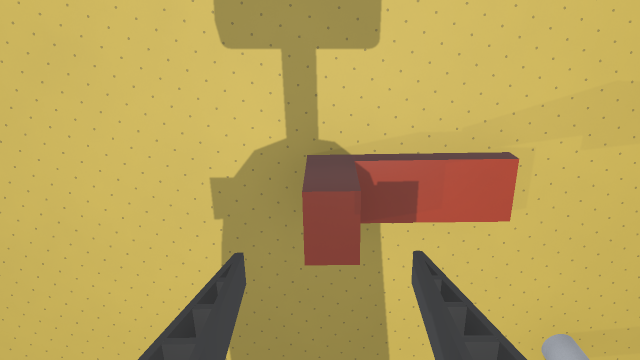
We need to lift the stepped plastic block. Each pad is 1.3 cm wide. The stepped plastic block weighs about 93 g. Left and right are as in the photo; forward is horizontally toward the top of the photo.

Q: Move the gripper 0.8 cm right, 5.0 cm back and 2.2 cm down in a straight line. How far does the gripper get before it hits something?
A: All the way
